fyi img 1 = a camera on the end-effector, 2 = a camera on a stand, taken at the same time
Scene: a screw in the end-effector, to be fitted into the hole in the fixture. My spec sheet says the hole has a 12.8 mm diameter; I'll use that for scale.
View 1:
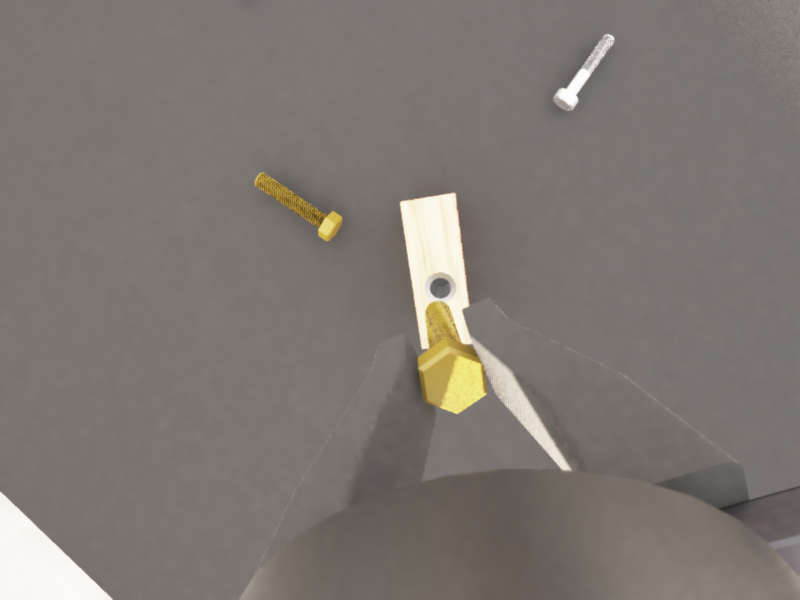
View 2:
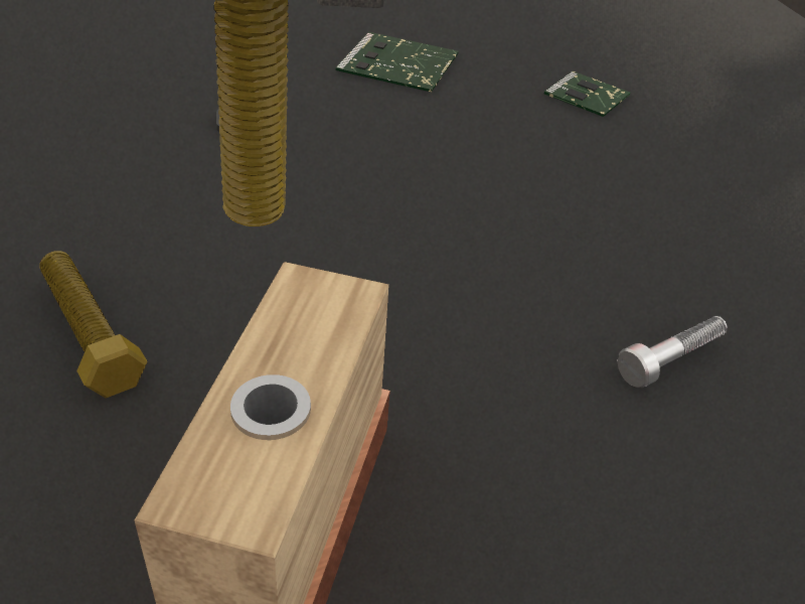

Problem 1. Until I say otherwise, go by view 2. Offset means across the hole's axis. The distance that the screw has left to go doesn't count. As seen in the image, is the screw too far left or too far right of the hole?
Too far left

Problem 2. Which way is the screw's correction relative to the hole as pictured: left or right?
Right

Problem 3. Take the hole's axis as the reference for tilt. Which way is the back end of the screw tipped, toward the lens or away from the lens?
Toward the lens

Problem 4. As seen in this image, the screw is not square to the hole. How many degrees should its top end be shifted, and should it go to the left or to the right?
2 degrees, to the left

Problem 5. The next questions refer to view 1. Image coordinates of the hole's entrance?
[440, 288]

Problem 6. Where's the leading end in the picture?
[437, 312]

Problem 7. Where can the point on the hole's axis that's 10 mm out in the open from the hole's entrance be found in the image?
[440, 291]

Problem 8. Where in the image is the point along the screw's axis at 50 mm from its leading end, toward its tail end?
[447, 357]

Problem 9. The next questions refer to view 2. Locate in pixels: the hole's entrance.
[270, 403]

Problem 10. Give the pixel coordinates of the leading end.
[254, 207]

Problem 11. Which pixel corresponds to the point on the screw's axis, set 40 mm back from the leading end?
[251, 17]

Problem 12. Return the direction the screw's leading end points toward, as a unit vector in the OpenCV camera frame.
[-0.11, 0.68, 0.72]

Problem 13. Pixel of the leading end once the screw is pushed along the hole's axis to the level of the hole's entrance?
[267, 403]

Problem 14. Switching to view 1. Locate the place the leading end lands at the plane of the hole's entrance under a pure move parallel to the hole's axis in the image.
[439, 288]

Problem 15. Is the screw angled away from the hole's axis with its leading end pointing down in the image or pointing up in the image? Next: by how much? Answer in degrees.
Up, 3°

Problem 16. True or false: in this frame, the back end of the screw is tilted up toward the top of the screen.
False
